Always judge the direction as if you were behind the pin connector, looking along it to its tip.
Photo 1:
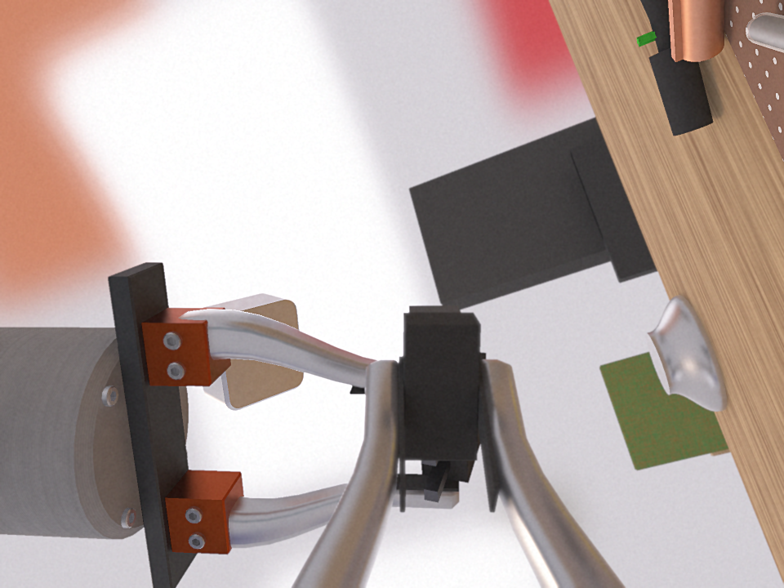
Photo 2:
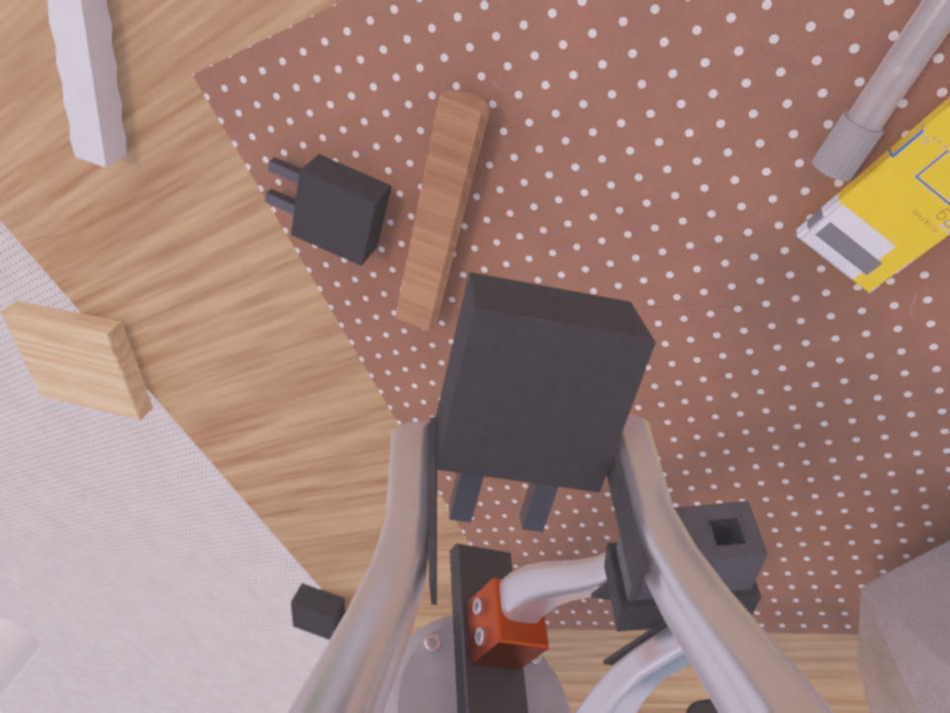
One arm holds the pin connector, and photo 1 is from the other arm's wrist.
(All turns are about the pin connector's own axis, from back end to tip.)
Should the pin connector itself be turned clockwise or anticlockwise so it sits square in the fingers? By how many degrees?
clockwise, 2 degrees
